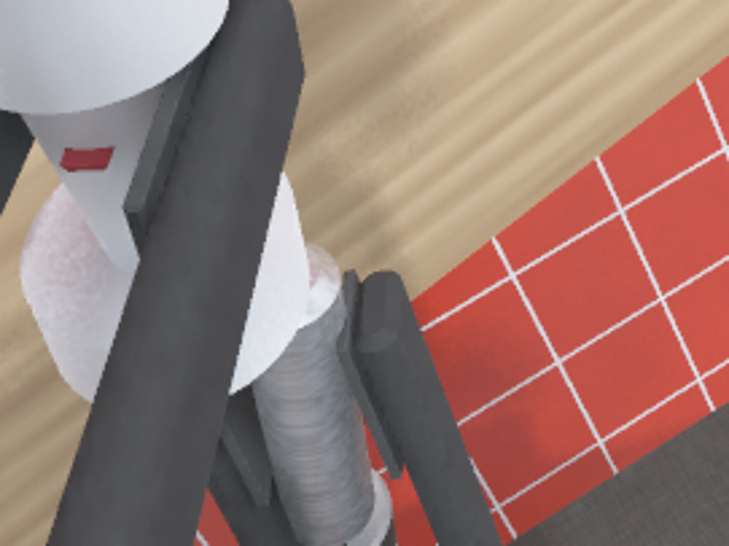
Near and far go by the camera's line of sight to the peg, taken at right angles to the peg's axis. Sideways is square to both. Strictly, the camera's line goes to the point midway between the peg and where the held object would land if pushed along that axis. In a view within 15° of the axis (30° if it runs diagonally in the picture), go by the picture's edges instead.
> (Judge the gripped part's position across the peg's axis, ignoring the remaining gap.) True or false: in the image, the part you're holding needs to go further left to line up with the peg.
False
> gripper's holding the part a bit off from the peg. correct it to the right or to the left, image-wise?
to the right
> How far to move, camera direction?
10 mm away from the camera.
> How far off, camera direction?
10 mm too close to the camera.
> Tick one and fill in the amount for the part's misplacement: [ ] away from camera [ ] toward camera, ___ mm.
Toward camera, 10 mm
